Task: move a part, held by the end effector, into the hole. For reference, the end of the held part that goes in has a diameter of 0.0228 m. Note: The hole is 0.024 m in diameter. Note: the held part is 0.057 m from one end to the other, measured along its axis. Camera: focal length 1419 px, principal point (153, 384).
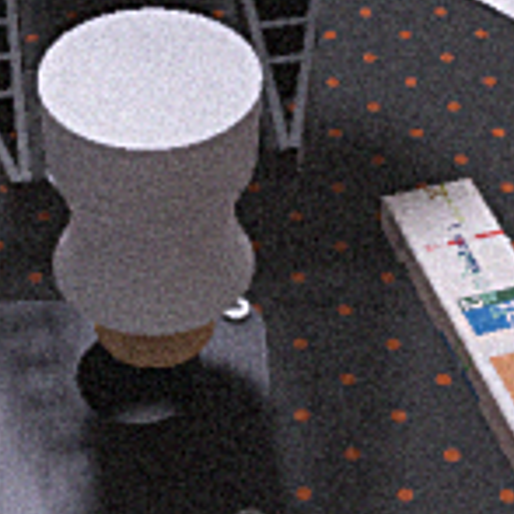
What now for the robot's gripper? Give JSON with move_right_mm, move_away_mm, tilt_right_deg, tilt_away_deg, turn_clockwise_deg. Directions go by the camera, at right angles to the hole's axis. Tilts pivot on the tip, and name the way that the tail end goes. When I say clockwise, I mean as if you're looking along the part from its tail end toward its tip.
{"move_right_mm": -3.6, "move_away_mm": -0.5, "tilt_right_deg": -2, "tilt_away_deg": 0, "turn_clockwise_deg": 0}
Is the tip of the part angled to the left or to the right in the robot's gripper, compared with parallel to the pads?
left
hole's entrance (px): (139, 373)
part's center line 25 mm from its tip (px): (152, 226)
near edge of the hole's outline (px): (142, 421)
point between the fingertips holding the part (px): (157, 180)
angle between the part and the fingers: 90 degrees
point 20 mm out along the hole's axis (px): (133, 302)
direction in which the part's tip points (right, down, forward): [0.01, 0.64, 0.76]
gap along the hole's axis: 13.2 mm
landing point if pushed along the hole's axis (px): (157, 370)
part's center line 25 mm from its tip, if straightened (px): (148, 226)
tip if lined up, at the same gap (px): (135, 327)
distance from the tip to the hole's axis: 3.6 mm
